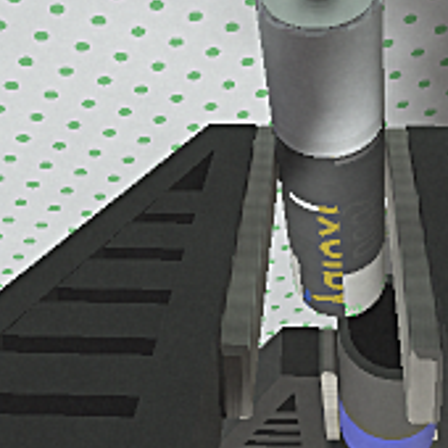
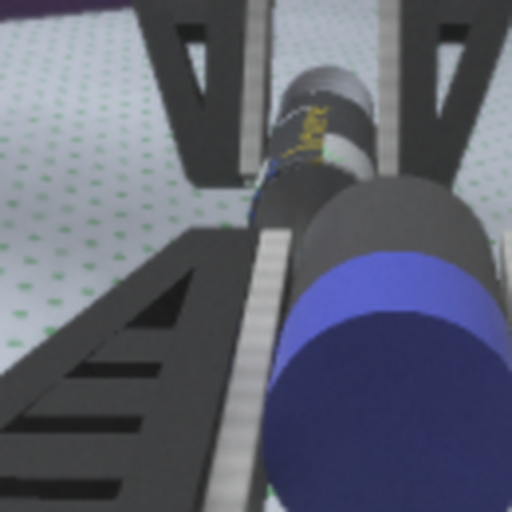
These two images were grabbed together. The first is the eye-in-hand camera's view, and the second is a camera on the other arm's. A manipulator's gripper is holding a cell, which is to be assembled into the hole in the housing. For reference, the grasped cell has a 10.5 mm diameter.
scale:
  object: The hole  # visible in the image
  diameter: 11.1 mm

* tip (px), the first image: [339, 275]
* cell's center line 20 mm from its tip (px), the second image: [321, 162]
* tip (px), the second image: [314, 222]
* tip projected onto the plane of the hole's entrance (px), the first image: [340, 324]
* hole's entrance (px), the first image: [393, 324]
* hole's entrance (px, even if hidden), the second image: [396, 270]
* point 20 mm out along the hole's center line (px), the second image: [396, 194]
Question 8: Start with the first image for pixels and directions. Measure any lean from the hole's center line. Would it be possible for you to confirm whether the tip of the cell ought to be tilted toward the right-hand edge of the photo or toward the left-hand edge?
It ought to be tilted toward the left-hand edge.
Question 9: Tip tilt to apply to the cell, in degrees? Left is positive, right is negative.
+2°
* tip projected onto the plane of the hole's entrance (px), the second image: [304, 268]
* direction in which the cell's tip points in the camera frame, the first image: [0.07, 0.74, 0.67]
